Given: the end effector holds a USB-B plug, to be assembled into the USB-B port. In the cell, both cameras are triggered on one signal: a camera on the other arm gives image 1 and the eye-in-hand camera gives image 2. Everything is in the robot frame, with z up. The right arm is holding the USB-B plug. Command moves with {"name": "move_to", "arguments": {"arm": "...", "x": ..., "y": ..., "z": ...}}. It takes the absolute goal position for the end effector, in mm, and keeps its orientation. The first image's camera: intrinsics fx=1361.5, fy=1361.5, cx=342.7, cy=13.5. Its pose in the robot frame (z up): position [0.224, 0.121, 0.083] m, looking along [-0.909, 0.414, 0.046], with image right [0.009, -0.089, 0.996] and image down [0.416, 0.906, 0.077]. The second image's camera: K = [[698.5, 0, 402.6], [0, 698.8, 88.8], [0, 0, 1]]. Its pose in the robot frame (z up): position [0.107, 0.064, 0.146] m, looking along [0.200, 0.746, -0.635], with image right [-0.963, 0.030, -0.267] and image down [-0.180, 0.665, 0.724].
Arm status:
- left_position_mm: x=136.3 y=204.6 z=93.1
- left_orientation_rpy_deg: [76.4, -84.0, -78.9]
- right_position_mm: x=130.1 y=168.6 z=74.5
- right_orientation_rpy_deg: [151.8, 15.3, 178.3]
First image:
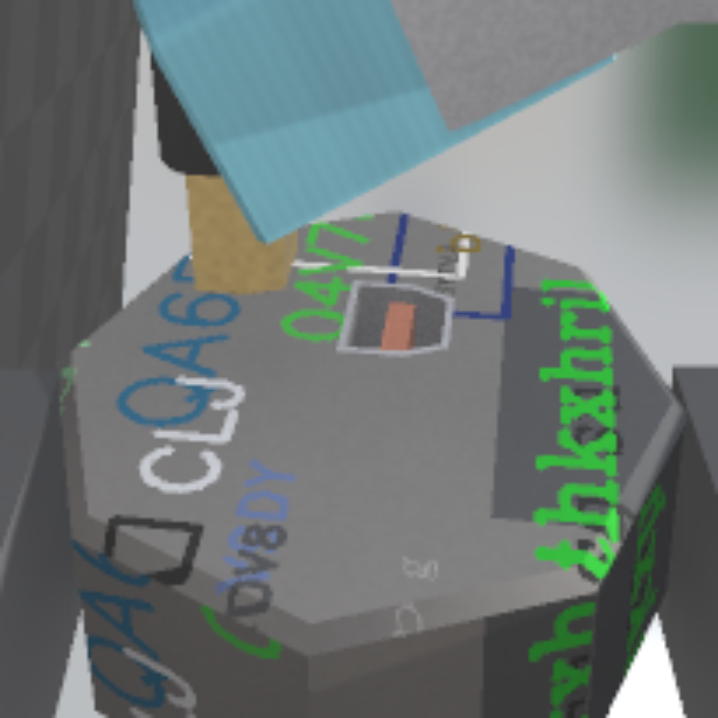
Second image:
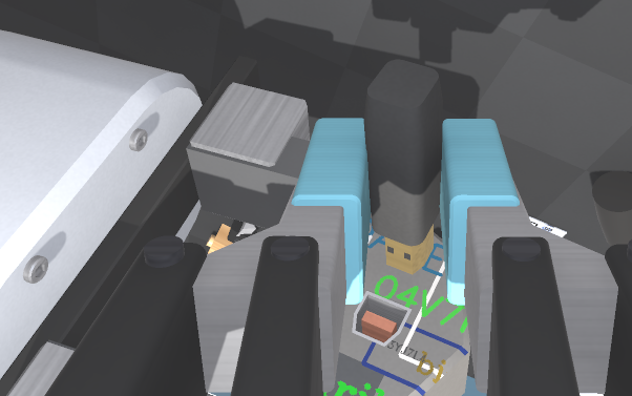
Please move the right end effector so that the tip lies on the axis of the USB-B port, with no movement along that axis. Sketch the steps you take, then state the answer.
Now at x=130.1 y=168.6 z=74.5
Move by x=2.2 y=-1.3 z=12.4
x: 130.1 + 2.2 = 132.3
y: 168.6 - 1.3 = 167.3
z: 74.5 + 12.4 = 86.9
Final answer: {"name": "move_to", "arguments": {"arm": "right", "x": 132.3, "y": 167.3, "z": 86.9}}
